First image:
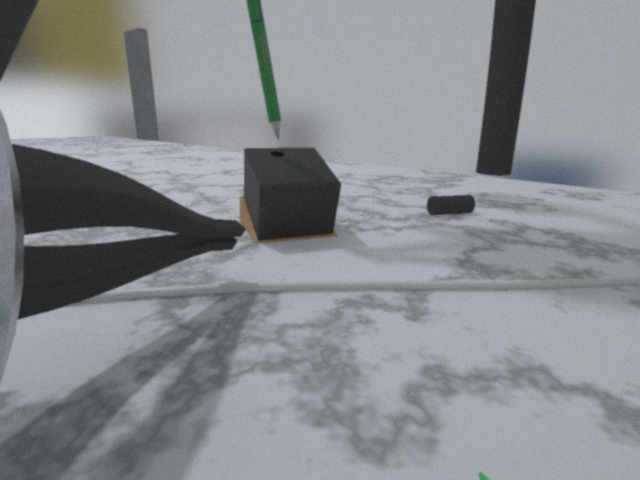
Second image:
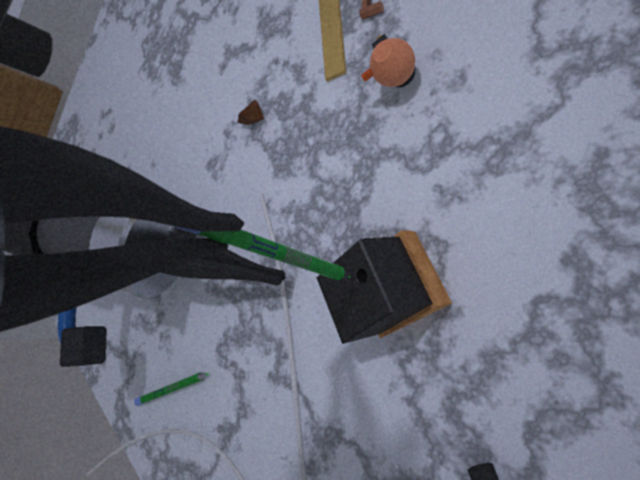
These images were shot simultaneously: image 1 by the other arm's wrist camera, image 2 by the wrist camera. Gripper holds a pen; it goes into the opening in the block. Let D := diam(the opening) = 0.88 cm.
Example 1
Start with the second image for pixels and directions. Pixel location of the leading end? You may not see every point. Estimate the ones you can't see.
[349, 277]
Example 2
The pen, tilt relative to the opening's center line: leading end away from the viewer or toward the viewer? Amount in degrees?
13.9° away
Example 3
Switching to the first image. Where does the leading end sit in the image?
[278, 140]
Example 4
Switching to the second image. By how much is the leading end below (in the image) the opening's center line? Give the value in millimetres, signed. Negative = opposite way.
-0.2
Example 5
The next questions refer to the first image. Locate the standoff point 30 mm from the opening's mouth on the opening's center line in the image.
[280, 104]
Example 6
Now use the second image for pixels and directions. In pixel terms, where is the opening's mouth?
[361, 275]
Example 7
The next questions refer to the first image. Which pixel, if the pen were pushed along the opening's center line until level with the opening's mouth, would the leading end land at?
[277, 153]
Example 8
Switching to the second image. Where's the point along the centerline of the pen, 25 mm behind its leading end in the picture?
[322, 267]
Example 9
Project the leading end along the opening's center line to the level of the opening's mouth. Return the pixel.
[361, 275]
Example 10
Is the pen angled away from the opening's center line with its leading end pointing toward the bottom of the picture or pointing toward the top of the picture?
Down
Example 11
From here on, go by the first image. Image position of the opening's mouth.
[277, 153]
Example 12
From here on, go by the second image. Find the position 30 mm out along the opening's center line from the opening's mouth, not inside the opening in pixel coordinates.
[321, 281]
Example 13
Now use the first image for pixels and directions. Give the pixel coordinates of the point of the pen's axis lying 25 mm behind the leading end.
[270, 96]
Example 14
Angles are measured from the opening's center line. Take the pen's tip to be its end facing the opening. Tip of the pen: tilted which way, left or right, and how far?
13.9° to the right
